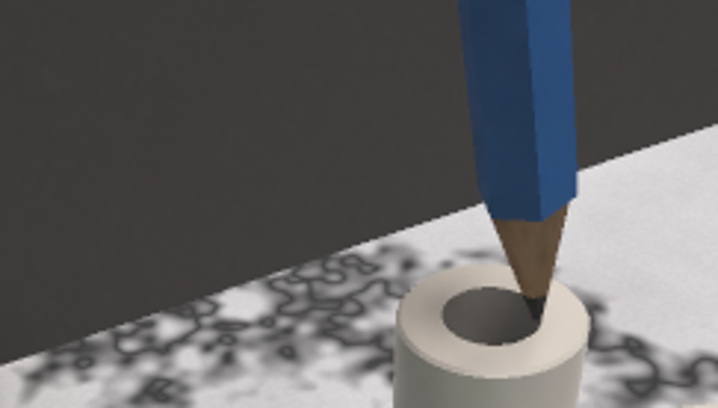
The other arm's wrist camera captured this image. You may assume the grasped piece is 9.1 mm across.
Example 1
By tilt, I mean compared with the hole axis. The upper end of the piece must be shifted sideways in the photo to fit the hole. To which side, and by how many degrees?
Right, 9°
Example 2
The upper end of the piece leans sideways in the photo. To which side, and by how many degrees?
Left, 9°
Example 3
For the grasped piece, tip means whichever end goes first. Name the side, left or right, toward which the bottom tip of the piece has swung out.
right
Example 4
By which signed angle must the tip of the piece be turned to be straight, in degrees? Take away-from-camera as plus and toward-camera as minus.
-6°
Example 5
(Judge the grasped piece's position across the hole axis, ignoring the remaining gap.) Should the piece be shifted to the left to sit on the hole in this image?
Yes
